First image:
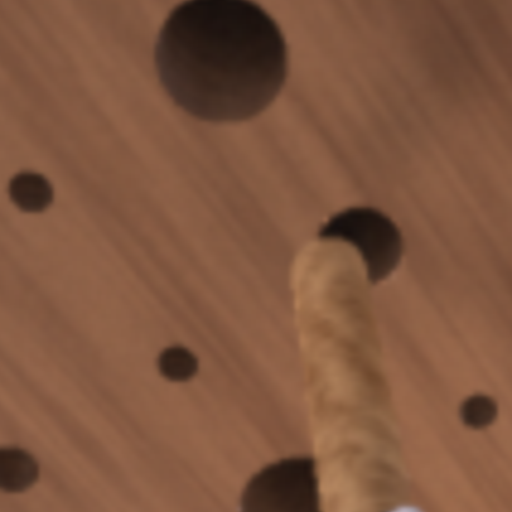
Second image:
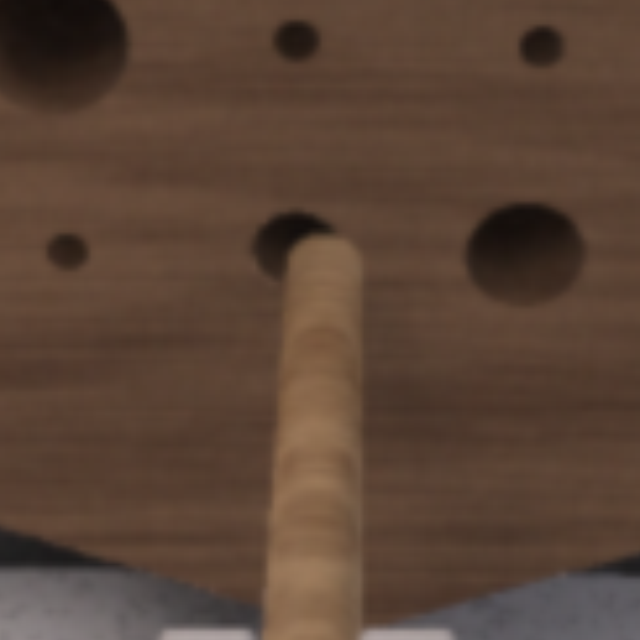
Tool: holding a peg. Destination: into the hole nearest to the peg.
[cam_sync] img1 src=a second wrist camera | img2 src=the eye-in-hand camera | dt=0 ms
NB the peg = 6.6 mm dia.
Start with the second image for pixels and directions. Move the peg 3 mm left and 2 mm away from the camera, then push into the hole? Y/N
No. Tilt the peg's rear end 3° towards the camera, pivoting on its tip. Then make that move, and guide it straight in.
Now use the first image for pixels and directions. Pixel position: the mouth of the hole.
(360, 249)
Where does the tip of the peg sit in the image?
(328, 272)
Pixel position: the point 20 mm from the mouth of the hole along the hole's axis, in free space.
(368, 362)
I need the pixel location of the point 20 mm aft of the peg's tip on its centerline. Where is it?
(347, 388)
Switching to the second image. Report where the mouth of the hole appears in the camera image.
(296, 250)
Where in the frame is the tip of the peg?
(325, 266)
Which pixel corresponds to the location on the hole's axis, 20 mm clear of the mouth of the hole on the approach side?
(292, 362)
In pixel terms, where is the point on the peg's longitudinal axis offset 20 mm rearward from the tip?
(320, 397)
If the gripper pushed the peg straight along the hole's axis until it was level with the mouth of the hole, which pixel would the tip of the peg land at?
(325, 233)
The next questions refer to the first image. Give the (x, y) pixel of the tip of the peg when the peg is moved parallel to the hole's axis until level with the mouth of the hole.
(327, 238)
